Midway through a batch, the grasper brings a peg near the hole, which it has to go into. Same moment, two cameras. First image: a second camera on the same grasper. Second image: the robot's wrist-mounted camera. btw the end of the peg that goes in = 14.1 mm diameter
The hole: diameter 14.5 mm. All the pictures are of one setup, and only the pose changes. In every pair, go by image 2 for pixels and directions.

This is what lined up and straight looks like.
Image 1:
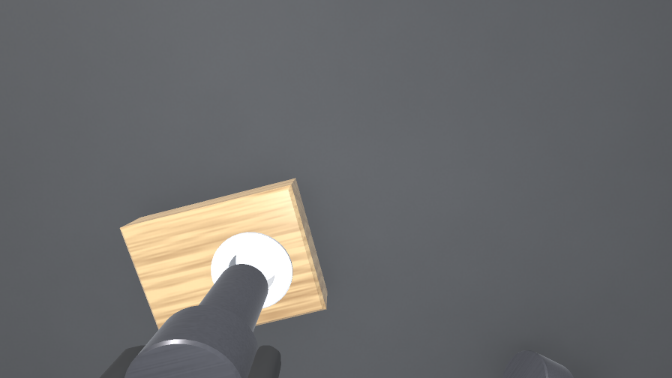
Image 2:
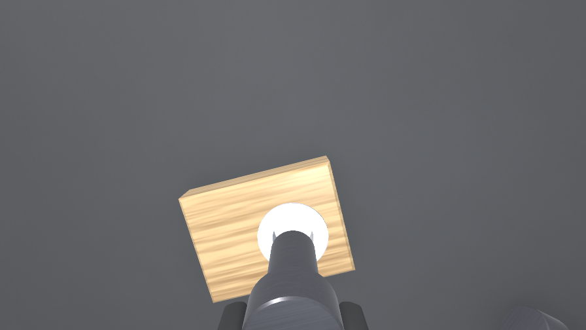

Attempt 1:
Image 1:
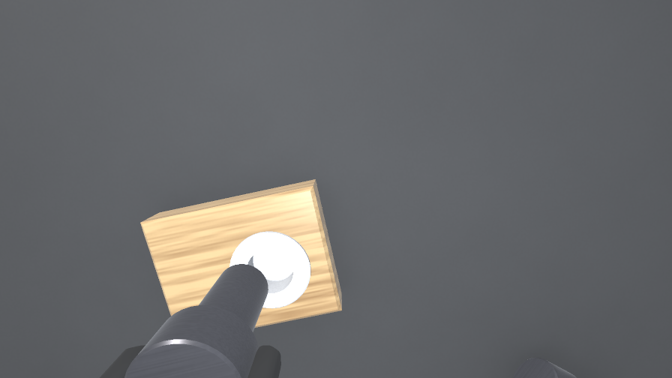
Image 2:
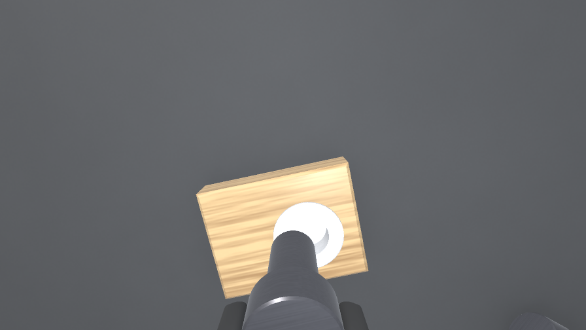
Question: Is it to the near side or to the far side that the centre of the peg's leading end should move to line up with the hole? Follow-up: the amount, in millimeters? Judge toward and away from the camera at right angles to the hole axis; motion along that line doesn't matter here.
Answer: far side, 0.4 mm
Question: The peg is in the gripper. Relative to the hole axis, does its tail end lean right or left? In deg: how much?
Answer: 0°
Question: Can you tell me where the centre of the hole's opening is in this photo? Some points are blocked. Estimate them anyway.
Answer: (308, 237)
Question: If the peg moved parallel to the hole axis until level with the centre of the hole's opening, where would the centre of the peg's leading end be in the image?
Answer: (292, 237)

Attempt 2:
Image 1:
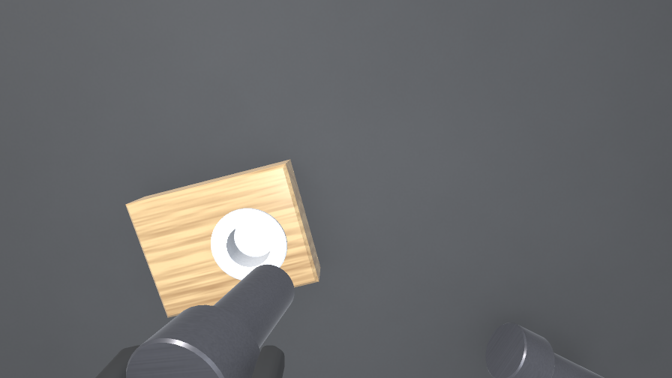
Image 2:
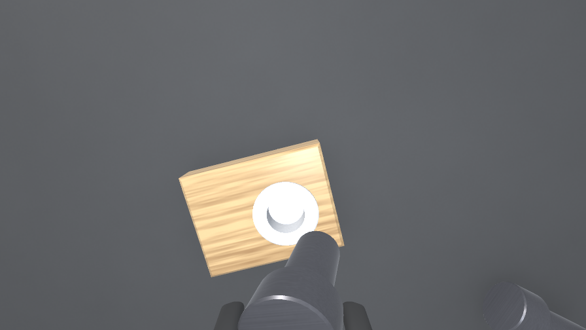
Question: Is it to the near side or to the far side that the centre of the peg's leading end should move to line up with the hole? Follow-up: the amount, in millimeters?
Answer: near side, 5.7 mm
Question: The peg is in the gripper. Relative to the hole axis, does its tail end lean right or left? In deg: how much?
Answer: left, 13°
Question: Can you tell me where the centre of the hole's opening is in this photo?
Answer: (285, 215)
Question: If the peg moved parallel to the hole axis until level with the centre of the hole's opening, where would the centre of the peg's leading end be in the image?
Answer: (313, 227)

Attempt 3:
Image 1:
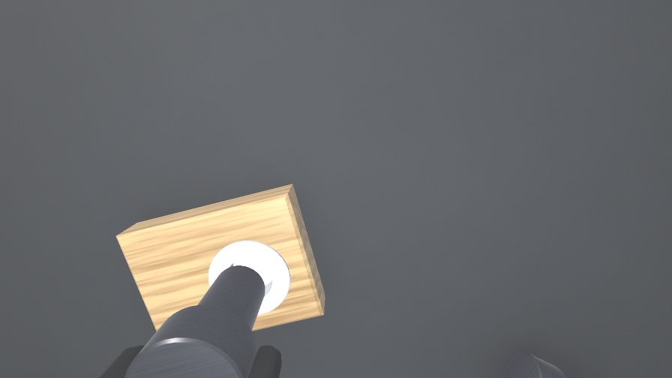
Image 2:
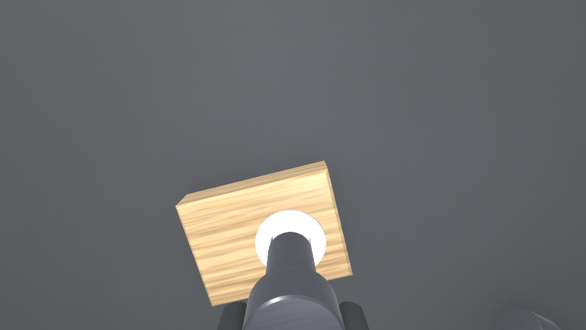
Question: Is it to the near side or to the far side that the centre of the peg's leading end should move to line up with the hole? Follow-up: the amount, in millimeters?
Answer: far side, 2.4 mm
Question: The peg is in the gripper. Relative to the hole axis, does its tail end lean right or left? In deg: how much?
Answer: right, 1°
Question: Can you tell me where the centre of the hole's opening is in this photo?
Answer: (290, 244)
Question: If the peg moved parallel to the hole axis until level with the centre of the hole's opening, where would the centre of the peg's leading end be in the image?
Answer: (290, 238)
